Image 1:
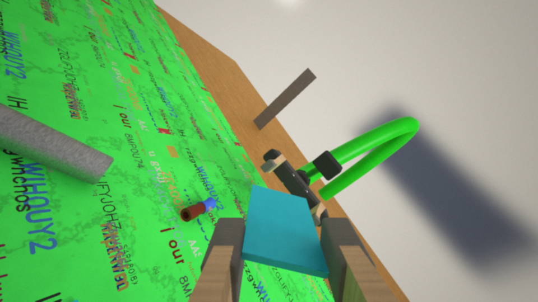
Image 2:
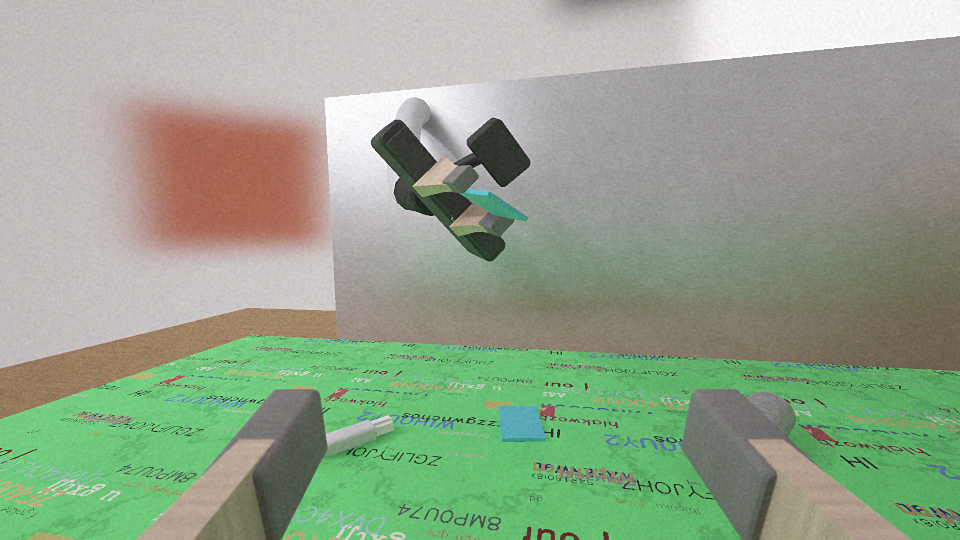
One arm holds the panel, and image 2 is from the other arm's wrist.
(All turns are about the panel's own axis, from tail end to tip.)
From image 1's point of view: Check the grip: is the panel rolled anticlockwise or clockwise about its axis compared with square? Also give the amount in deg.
Clockwise, 16°

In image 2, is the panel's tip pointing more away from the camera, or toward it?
Toward

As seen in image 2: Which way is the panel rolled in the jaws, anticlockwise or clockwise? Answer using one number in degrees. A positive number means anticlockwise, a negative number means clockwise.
16
